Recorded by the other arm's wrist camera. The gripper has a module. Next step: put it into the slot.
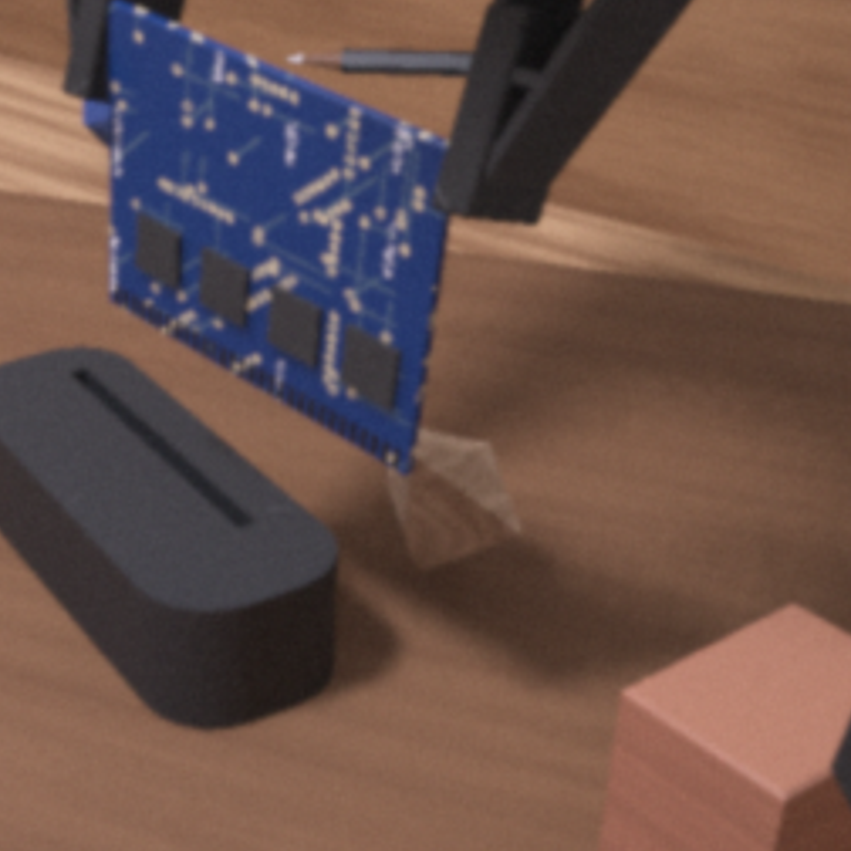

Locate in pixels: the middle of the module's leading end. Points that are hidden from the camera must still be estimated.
[250, 381]

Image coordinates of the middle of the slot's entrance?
[154, 441]

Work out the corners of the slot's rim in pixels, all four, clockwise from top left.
[68, 372], [85, 368], [256, 522], [238, 528]

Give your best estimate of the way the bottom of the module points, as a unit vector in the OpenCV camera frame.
[0.02, 0.77, 0.64]

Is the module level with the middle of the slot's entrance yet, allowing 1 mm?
no

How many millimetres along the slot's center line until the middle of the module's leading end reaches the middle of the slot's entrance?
27 mm

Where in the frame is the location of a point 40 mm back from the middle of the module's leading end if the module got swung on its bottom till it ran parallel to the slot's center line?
[248, 123]

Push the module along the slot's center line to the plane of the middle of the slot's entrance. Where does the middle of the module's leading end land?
[252, 533]

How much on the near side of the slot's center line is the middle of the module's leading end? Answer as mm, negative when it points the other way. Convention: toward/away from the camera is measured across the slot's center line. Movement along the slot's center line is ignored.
30

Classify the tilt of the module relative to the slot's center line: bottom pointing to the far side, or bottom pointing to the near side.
far side

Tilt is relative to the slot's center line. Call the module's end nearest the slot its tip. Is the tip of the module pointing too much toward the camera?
No

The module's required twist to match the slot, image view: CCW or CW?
CW

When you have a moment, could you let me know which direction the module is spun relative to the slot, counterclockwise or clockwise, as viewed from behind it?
Counterclockwise

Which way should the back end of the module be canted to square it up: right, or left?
It should be canted left.
